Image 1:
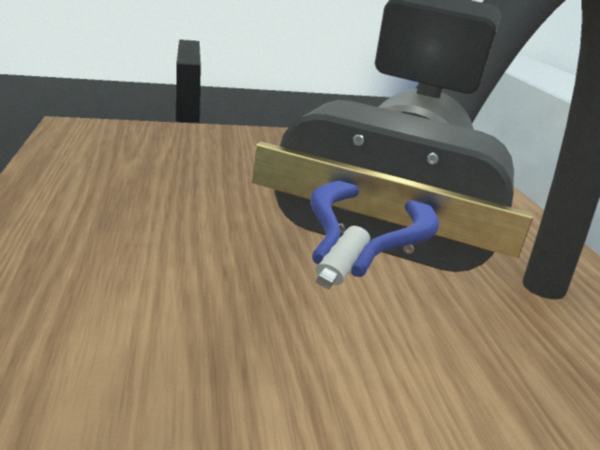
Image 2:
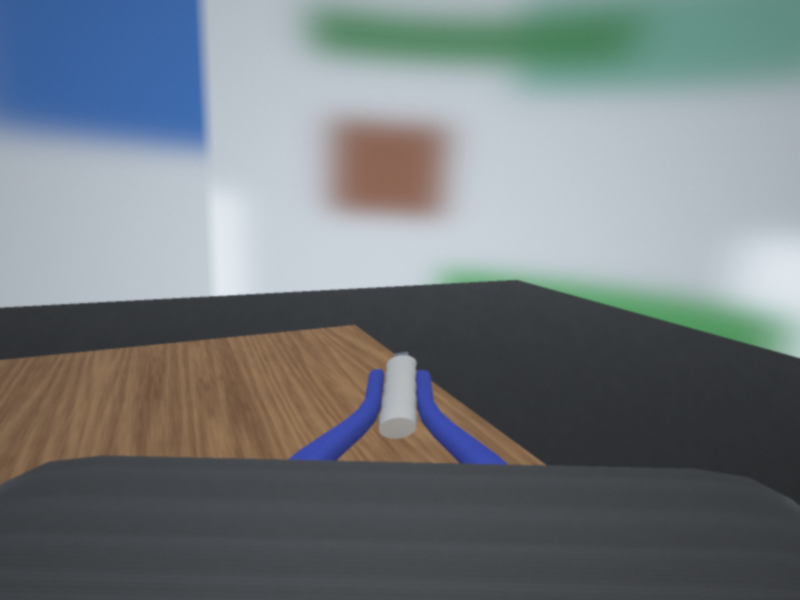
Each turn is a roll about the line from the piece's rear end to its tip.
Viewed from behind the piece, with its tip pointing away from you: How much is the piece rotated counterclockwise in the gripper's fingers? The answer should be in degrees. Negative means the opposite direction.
11.7
